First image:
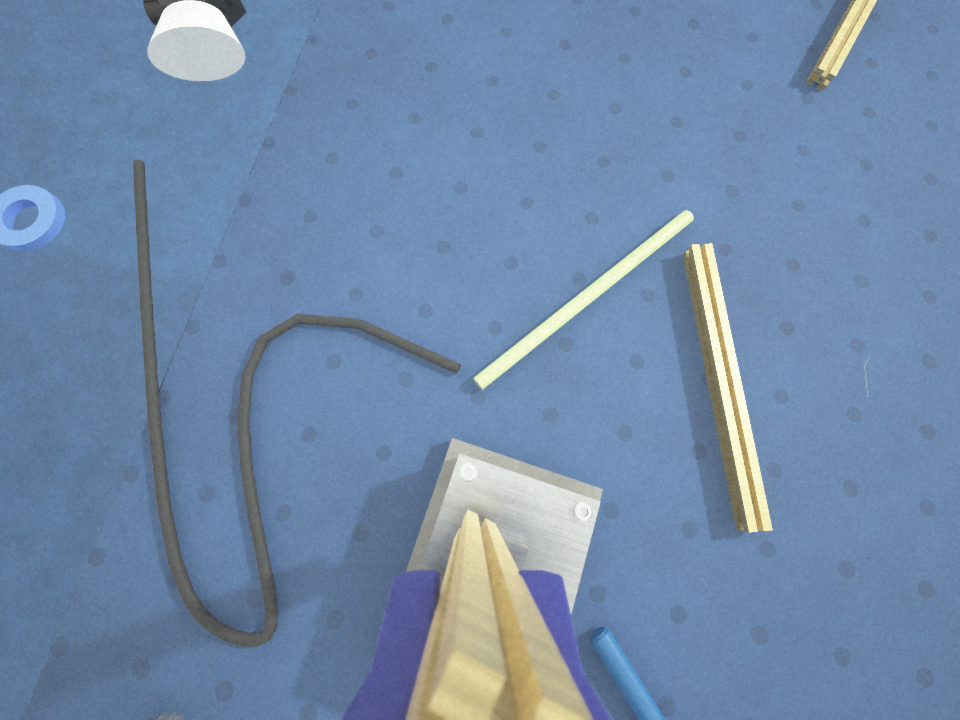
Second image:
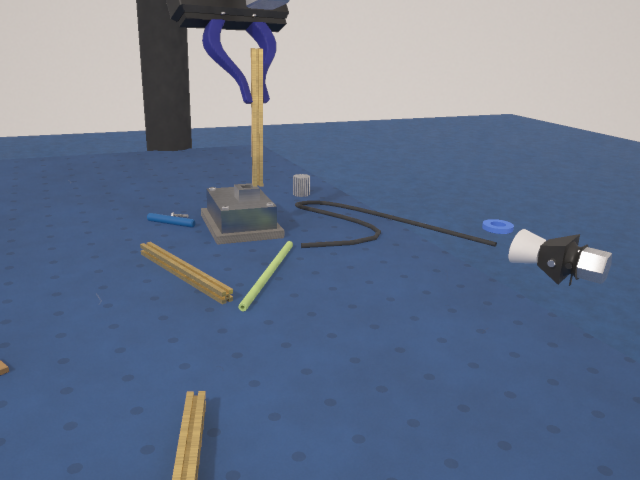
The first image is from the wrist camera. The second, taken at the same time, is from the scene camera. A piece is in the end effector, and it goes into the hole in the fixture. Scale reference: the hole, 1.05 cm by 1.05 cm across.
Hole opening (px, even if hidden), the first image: (488, 570)
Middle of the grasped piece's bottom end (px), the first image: (474, 530)
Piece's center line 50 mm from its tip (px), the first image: (476, 555)
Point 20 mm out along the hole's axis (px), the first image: (490, 584)
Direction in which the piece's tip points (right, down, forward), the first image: [-0.03, 0.24, 0.97]
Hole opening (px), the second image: (246, 186)
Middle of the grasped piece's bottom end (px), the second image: (257, 185)
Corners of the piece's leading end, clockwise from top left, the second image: (252, 183), (261, 183), (263, 186), (253, 186)
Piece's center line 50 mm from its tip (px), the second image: (257, 135)
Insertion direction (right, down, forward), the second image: [-0.03, 0.94, 0.35]
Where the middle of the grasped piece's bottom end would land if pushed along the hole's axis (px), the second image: (257, 188)
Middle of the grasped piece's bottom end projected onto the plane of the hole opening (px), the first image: (474, 529)

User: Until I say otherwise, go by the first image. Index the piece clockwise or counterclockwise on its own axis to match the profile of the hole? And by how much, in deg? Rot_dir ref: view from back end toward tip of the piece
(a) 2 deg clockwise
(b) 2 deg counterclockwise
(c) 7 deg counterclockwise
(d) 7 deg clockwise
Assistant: c

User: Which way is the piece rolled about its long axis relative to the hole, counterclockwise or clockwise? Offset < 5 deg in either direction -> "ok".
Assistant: Clockwise

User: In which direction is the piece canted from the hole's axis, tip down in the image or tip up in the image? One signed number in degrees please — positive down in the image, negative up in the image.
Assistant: 0

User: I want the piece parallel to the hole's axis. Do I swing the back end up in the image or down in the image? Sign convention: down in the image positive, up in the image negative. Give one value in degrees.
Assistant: 0

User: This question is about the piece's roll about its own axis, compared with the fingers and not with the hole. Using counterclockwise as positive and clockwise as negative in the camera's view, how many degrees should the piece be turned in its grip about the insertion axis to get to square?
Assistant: +26°

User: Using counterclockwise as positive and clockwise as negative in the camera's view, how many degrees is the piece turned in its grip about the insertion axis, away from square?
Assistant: -26°

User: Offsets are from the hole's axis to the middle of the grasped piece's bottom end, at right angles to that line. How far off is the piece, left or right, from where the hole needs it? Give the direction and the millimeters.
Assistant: 5 mm left

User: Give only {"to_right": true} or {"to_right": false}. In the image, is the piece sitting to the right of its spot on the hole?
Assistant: {"to_right": false}

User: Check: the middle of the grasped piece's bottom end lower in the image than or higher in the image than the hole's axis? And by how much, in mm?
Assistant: Higher, 13 mm

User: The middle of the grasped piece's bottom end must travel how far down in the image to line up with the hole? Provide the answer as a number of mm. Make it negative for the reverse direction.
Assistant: 13

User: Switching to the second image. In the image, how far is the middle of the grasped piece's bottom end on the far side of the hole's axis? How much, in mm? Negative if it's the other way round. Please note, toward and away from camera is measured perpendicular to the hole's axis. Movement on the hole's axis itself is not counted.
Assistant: -8

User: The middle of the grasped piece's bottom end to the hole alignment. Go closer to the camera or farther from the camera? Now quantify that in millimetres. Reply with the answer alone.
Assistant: Farther, 8 mm

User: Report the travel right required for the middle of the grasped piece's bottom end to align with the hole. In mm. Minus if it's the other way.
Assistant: -11

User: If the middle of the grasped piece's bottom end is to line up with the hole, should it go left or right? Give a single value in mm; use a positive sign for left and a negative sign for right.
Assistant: 11
